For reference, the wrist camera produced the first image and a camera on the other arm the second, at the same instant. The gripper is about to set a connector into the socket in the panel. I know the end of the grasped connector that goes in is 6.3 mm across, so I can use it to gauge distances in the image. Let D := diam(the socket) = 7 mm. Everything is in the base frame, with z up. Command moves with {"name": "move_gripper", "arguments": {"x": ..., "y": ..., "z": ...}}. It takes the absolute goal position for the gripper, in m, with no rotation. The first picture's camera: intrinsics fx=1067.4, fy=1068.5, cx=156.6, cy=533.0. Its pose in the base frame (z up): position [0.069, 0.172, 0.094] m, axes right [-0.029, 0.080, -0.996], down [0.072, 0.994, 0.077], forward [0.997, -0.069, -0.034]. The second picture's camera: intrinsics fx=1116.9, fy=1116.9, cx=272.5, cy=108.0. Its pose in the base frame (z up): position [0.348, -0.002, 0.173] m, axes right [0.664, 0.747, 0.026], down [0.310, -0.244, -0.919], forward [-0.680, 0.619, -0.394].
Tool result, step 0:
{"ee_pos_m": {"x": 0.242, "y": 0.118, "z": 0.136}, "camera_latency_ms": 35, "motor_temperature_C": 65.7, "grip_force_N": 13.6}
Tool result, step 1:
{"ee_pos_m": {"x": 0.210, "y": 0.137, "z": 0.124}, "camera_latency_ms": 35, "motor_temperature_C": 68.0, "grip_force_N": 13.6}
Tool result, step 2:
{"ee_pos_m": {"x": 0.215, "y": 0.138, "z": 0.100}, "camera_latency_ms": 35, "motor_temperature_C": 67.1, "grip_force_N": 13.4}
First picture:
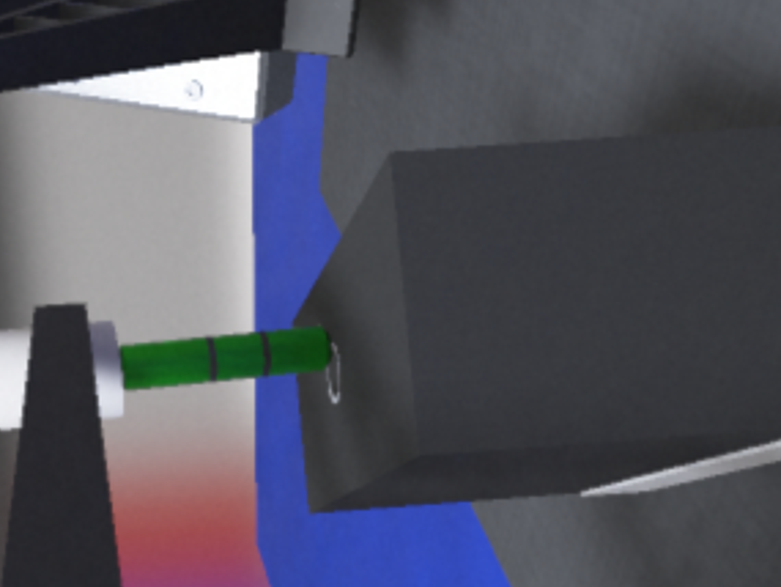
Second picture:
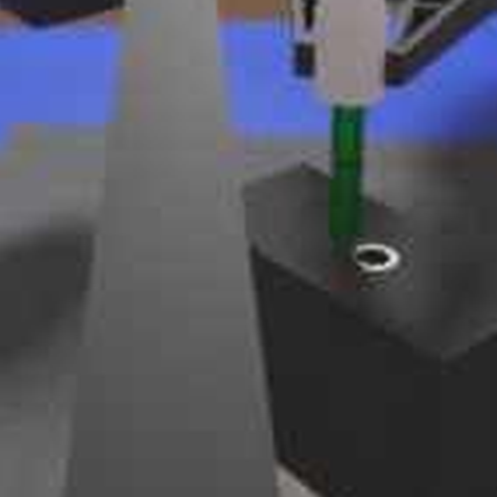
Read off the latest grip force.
13.4 N
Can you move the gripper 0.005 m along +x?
{"name": "move_gripper", "arguments": {"x": 0.220, "y": 0.138, "z": 0.100}}
